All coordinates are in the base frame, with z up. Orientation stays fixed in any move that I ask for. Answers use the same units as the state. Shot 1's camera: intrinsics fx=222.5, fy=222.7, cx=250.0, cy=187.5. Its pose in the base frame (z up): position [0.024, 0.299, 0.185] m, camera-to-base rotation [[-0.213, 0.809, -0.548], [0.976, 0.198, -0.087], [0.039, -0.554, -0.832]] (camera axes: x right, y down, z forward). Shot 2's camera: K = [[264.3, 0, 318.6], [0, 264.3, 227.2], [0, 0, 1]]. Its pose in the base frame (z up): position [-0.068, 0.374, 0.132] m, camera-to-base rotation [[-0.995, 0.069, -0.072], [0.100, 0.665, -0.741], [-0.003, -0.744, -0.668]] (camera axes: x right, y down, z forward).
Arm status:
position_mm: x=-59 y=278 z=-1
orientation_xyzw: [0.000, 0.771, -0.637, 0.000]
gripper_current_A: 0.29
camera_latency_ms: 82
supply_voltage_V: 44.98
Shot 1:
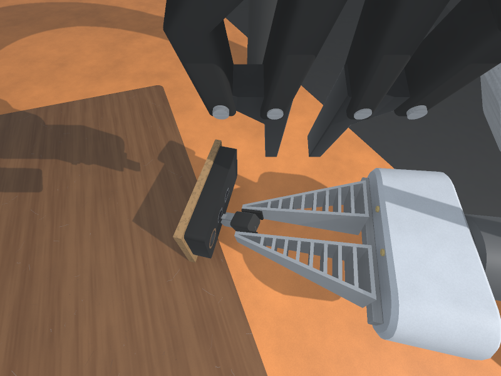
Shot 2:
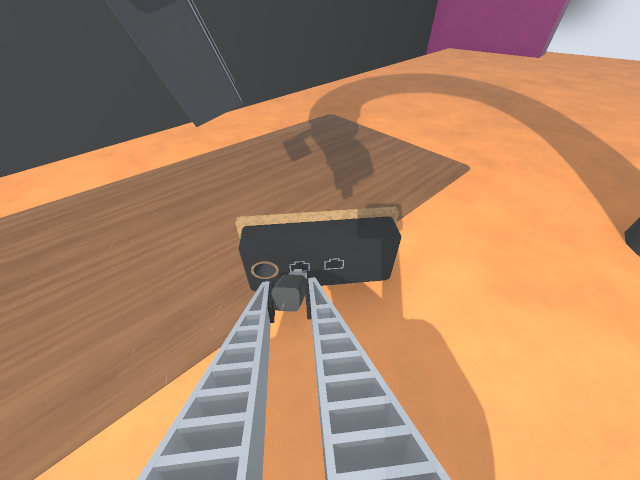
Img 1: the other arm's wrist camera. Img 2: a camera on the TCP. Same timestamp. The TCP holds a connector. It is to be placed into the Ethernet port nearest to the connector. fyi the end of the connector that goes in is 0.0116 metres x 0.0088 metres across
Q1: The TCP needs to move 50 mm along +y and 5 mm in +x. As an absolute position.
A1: x=-54 y=328 z=-1

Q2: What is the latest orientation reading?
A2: [0.000, 0.771, -0.637, 0.000]
